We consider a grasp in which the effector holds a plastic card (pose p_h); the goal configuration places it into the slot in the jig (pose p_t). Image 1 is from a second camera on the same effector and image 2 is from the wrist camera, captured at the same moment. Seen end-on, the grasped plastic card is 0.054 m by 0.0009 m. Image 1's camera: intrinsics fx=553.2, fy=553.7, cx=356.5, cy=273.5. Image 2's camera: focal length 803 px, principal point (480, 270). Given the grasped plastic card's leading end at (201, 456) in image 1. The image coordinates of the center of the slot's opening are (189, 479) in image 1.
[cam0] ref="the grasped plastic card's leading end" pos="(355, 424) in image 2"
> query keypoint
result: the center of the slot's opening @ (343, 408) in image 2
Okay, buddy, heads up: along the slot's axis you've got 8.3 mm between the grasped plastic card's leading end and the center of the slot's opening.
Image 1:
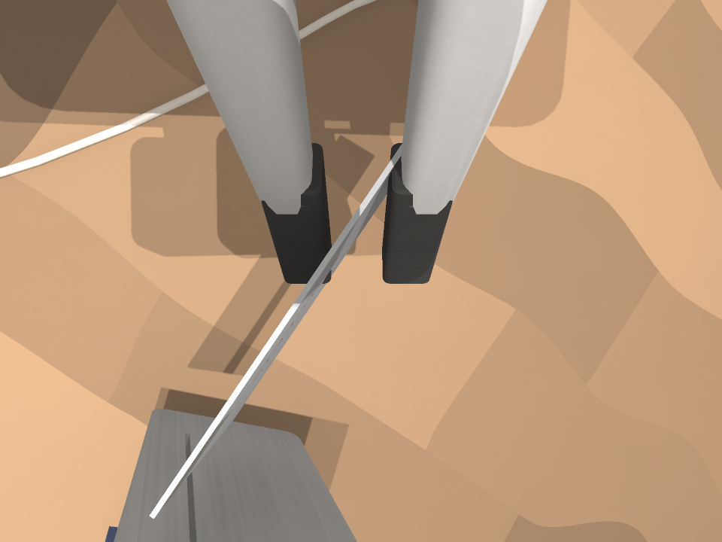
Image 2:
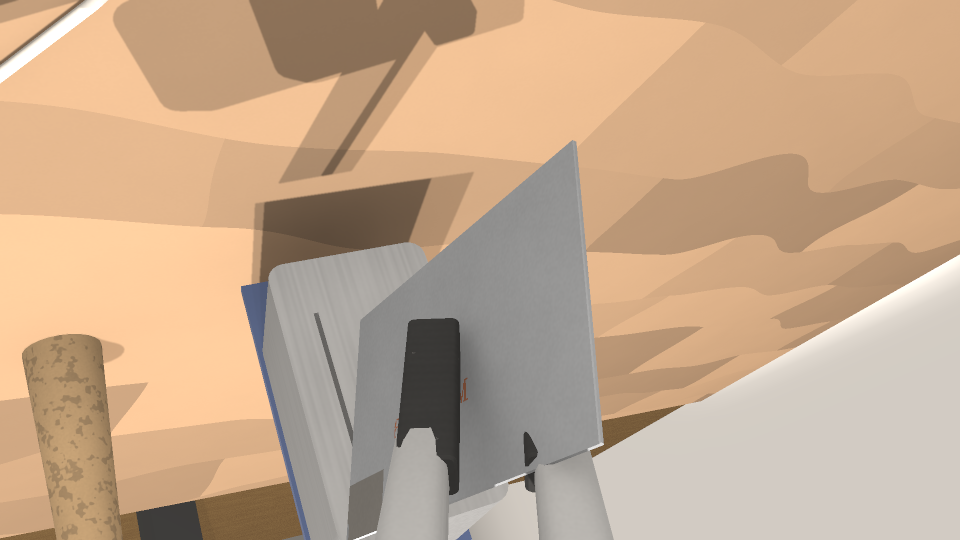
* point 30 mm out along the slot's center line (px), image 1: (228, 348)
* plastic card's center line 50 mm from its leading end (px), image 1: (337, 256)
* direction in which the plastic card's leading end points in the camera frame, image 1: [-0.56, 0.83, 0.03]
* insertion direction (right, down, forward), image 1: [-0.29, 0.96, 0.01]
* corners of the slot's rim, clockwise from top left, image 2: (314, 317), (319, 316), (376, 510), (371, 511)
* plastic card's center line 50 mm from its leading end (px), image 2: (466, 353)
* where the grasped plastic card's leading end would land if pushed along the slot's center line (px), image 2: (350, 435)
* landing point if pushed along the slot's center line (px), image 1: (189, 495)
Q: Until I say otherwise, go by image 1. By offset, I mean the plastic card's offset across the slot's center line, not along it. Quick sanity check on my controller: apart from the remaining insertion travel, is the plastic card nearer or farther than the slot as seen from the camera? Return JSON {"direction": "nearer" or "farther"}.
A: {"direction": "nearer"}
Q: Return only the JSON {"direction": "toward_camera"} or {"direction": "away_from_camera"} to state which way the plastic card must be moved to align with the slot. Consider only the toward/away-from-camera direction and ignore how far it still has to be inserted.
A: {"direction": "away_from_camera"}
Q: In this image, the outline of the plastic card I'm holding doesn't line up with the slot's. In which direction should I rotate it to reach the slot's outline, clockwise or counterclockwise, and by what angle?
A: Counterclockwise, 19°.
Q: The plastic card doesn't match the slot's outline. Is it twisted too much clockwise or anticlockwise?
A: clockwise
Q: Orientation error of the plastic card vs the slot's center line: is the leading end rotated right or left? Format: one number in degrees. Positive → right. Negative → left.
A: -17
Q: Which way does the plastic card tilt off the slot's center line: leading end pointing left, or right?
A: left
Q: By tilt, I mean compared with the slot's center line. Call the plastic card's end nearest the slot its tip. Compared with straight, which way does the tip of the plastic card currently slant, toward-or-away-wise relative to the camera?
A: Away from the camera
